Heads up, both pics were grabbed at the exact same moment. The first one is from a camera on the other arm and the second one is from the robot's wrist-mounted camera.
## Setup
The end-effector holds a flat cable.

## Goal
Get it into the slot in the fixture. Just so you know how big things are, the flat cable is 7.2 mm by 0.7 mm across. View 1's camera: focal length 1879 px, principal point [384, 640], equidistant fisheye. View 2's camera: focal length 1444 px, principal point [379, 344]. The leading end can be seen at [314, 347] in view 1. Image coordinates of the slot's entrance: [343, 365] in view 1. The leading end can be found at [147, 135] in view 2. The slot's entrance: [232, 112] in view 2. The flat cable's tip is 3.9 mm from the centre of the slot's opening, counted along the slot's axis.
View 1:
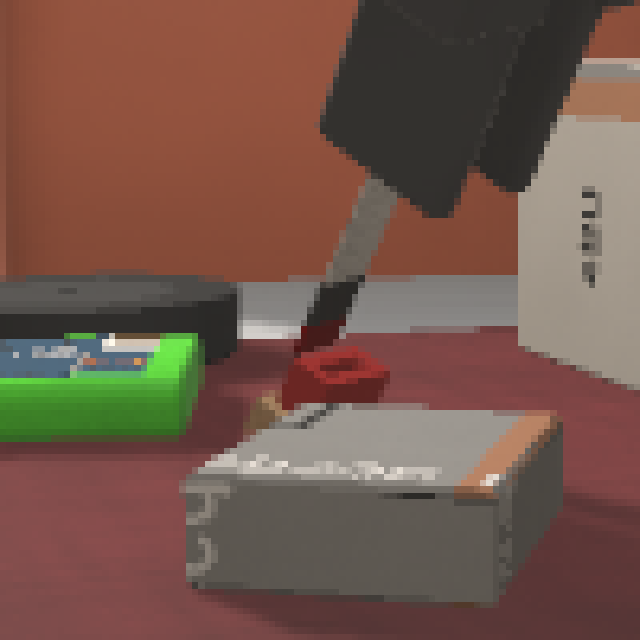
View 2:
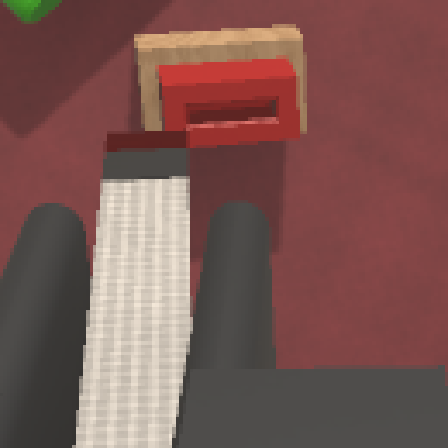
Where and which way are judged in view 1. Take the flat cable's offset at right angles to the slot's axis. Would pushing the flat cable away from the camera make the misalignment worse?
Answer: No

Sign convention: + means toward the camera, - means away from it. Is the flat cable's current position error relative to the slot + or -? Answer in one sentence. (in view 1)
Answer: The error is +.

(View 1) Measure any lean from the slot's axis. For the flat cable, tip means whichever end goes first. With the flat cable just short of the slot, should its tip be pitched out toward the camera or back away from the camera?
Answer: Out toward the camera
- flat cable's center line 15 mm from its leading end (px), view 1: [358, 244]
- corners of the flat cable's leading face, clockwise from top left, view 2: [106, 133], [187, 129], [187, 137], [107, 141]
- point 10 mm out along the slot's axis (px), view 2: [246, 148]
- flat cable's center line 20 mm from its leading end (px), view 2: [143, 235]
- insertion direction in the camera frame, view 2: [-0.21, -0.45, 0.87]
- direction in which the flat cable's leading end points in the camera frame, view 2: [-0.12, -0.52, 0.85]
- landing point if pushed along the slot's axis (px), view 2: [144, 121]
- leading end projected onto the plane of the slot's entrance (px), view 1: [302, 374]

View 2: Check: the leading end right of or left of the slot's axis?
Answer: left

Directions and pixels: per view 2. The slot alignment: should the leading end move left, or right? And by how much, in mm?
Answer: 8.1 mm right
